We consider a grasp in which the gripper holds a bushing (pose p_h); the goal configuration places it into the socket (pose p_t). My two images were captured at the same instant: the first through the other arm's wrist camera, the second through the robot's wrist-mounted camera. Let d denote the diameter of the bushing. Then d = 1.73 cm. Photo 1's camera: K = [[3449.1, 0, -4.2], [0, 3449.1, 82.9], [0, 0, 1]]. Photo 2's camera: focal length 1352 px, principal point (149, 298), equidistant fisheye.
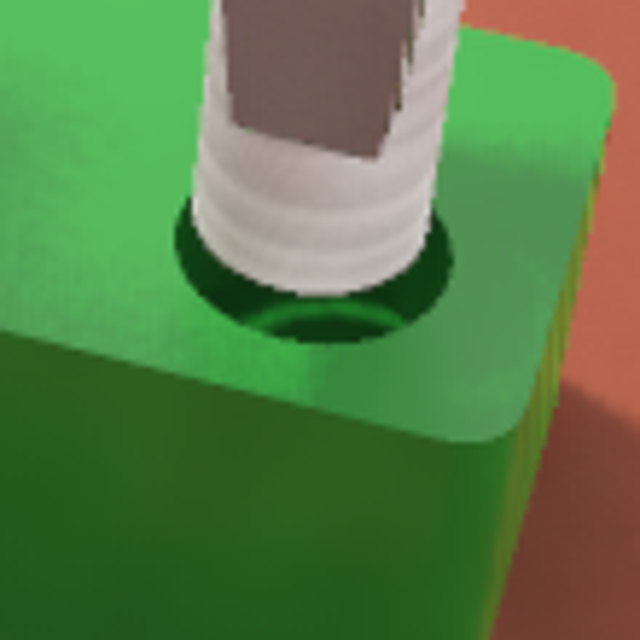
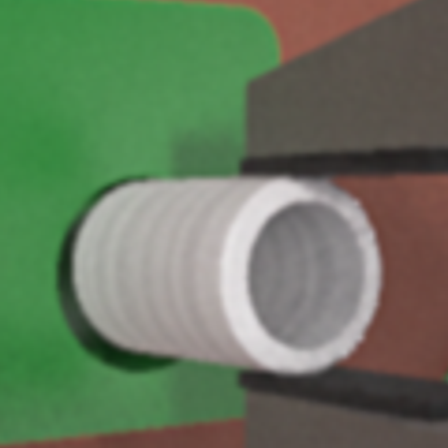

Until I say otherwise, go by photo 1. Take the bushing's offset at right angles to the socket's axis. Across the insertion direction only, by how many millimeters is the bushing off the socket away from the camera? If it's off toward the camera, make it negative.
+1.1 mm
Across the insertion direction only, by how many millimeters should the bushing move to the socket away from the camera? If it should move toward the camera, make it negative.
-1.1 mm
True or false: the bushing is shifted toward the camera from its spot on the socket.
False
